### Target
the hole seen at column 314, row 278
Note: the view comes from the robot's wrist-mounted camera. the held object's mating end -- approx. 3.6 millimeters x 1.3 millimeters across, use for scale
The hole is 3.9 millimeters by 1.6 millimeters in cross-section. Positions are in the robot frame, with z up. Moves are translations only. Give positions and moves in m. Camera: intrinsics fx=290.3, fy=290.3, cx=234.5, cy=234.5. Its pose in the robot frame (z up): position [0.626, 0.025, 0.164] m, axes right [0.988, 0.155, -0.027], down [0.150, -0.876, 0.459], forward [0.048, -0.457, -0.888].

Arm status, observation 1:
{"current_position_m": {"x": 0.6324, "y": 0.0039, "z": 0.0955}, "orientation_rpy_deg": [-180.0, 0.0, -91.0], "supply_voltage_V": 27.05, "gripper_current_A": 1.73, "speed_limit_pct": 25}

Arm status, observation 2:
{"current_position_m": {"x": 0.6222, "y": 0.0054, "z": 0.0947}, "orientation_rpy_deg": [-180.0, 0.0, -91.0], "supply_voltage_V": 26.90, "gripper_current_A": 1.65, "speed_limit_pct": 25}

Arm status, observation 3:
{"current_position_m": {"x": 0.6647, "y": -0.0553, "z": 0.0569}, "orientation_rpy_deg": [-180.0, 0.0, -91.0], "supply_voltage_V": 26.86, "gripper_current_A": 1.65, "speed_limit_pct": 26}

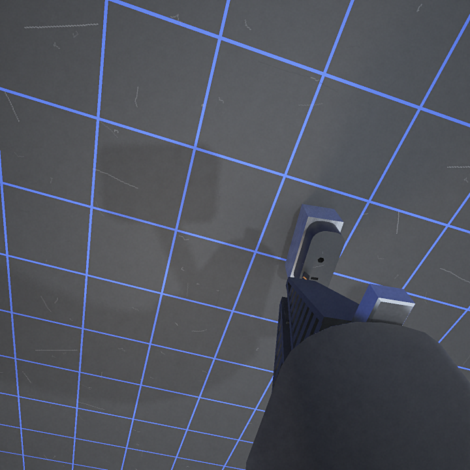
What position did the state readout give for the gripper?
{"x": 0.6647, "y": -0.0553, "z": 0.0569}

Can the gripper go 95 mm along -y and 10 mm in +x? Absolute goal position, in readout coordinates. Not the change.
{"x": 0.6747, "y": -0.1503, "z": 0.0569}

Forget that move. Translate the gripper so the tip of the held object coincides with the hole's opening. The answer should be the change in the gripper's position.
{"x": 0.0054, "y": -0.0026, "z": -0.0008}

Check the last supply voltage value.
26.86 V
